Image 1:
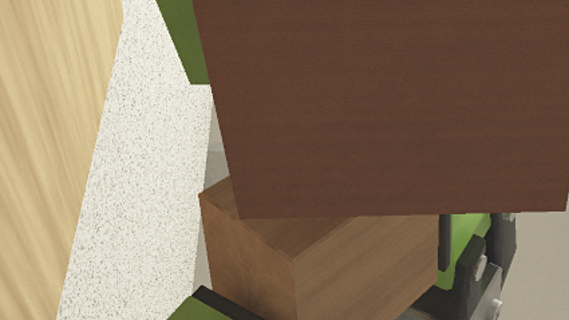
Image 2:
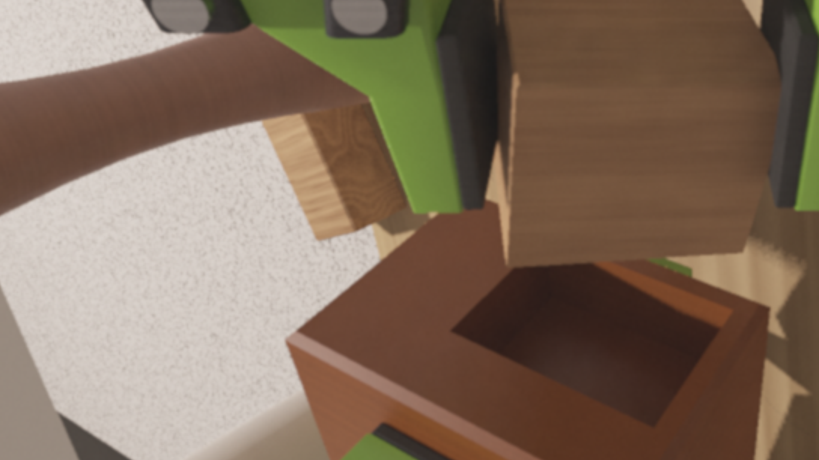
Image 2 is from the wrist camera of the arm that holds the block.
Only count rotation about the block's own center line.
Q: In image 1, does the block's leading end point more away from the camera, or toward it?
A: Toward

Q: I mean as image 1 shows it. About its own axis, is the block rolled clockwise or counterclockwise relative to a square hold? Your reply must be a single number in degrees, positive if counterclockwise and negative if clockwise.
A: -11

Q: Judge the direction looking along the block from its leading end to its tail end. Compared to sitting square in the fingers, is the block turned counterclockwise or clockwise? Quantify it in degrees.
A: Clockwise, 11°

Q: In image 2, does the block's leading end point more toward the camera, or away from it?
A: Away

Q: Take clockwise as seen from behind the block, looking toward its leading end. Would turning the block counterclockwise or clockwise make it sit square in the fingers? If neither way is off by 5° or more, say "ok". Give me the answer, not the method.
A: Clockwise

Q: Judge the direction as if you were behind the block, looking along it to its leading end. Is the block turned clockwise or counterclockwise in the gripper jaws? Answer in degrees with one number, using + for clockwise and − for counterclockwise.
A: -11
